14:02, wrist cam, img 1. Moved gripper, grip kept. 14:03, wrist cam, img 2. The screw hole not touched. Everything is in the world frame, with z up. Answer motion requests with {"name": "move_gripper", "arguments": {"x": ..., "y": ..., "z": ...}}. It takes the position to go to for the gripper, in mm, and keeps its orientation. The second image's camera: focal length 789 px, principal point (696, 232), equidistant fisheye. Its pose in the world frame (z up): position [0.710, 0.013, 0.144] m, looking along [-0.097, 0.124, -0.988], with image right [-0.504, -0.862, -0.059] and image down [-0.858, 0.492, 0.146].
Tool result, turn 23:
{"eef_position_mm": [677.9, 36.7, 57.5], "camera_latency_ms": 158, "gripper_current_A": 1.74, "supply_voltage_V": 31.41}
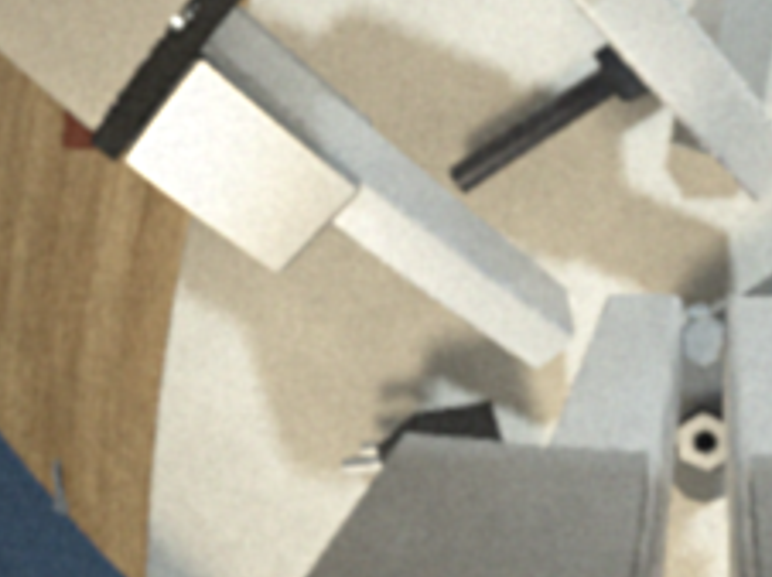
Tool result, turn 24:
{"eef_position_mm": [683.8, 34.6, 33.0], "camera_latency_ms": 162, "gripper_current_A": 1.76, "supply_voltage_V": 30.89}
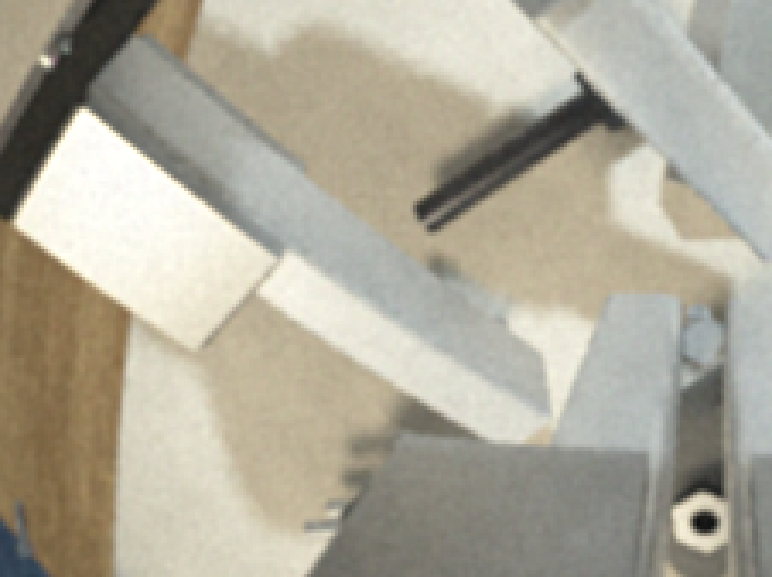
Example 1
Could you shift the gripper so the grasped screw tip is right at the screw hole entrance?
{"name": "move_gripper", "arguments": {"x": 647.3, "y": 54.8, "z": 28.2}}

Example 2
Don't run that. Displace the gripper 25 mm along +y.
{"name": "move_gripper", "arguments": {"x": 683.8, "y": 59.6, "z": 33.0}}

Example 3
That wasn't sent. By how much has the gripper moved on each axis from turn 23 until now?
[5.9, -2.1, -24.5]

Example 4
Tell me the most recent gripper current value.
1.76 A

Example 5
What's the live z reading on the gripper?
33.0
